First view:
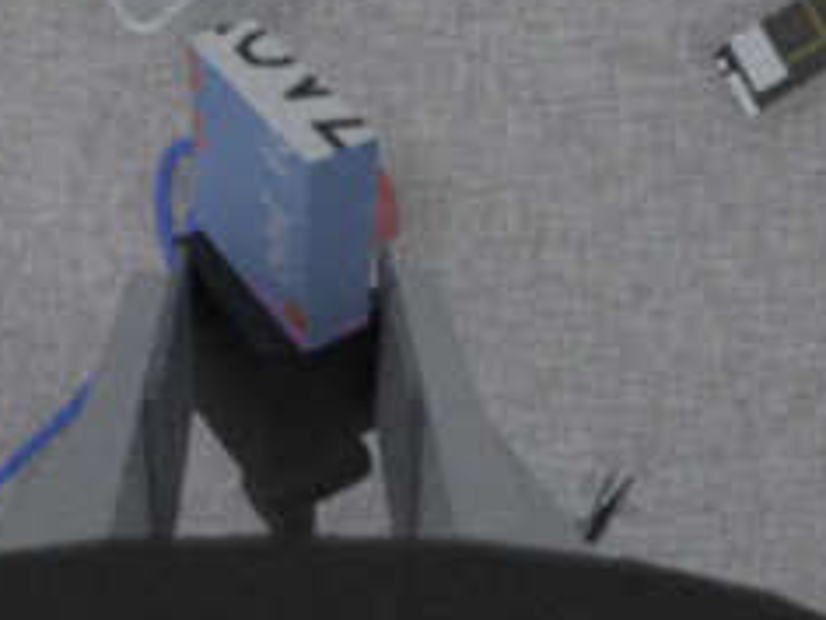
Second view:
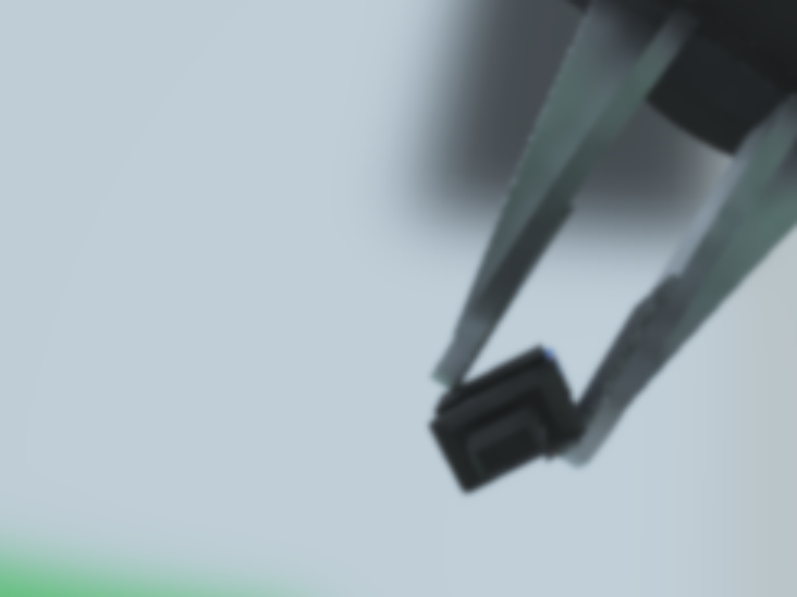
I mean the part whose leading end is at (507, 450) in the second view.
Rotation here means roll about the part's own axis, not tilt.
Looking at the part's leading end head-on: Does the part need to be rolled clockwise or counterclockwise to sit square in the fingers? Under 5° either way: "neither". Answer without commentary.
counterclockwise

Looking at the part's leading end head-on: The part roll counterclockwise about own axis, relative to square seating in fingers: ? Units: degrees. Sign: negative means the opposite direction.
-31

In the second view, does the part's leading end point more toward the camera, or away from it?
toward

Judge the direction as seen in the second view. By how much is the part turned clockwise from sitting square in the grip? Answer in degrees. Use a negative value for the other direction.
31
